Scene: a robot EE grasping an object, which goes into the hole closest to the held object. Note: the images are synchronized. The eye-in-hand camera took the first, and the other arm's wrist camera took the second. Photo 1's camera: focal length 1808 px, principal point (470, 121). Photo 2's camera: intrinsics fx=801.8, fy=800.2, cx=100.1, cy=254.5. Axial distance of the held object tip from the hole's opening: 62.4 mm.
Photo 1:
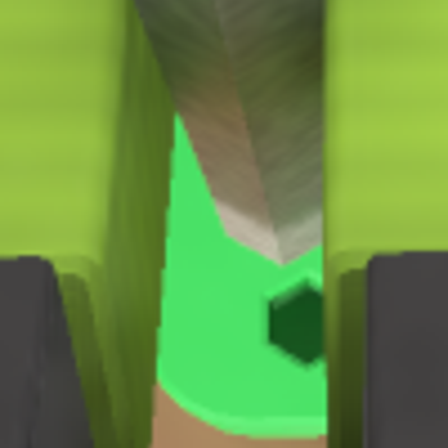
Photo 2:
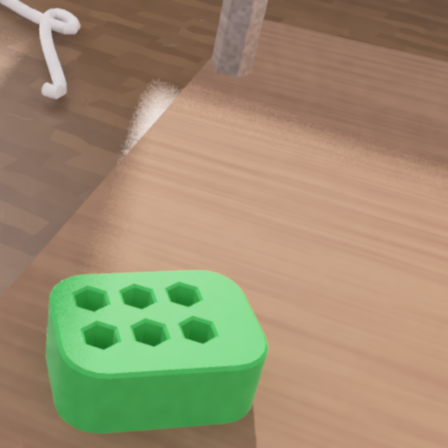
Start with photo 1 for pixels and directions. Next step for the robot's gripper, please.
Shift the object 1 mm down in the image. Then guide it straight in.
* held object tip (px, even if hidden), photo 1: (283, 204)
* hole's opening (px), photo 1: (307, 319)
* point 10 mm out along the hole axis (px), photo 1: (305, 307)
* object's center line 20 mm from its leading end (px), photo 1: (268, 134)
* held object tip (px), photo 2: (230, 70)
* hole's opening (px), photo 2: (183, 294)
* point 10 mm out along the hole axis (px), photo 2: (190, 263)
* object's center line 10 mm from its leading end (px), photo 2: (240, 25)
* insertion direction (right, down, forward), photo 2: [-0.09, 0.80, 0.59]
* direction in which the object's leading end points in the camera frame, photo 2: [-0.10, 0.78, 0.61]
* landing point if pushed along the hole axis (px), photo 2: (184, 295)
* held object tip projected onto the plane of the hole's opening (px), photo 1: (308, 312)
